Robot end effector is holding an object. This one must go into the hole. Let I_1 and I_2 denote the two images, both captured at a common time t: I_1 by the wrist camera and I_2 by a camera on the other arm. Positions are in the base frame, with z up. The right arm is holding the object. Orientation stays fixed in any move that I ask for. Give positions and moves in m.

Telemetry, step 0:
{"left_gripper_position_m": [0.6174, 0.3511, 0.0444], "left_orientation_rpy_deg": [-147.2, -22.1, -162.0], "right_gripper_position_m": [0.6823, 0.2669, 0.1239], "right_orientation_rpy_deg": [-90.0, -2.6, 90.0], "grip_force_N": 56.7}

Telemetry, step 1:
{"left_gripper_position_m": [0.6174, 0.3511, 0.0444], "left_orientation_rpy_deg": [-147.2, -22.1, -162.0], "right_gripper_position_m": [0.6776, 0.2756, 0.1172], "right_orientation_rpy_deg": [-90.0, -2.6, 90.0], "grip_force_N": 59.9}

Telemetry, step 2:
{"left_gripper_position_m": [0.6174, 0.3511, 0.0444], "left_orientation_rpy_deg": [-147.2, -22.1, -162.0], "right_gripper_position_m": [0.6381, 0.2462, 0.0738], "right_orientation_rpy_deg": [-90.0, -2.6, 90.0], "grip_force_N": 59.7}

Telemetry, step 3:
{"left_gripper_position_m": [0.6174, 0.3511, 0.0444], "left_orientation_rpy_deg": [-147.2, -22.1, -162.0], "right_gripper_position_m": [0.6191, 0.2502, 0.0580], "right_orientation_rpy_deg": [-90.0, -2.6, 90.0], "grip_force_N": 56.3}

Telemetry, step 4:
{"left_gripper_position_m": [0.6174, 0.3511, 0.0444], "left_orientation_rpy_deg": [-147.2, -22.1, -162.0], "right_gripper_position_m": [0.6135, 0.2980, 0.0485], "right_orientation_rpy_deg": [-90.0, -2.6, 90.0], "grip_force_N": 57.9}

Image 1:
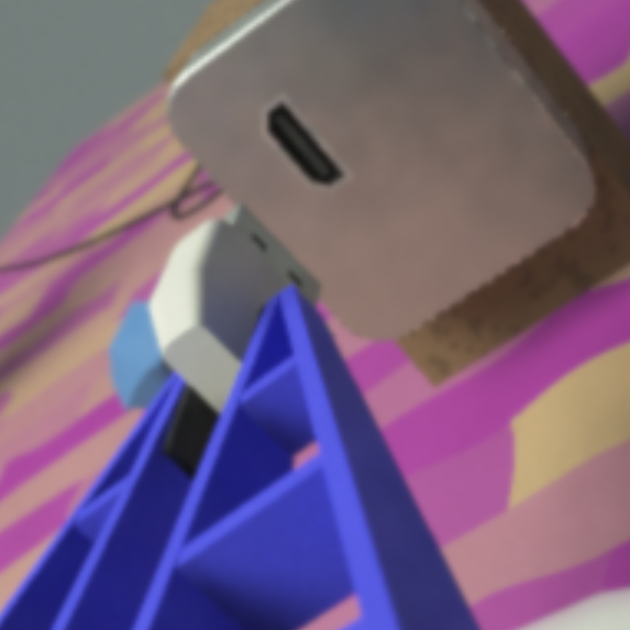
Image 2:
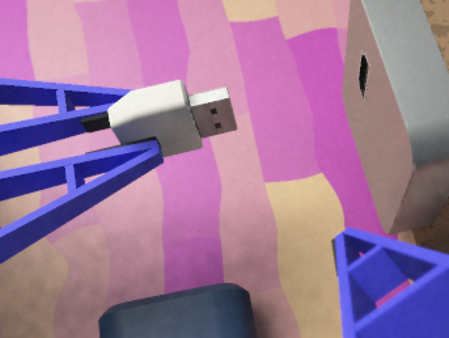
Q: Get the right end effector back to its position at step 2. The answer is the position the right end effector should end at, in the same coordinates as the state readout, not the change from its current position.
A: [0.6381, 0.2462, 0.0738]
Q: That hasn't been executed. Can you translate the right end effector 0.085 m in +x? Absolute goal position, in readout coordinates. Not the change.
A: [0.6985, 0.2980, 0.0485]
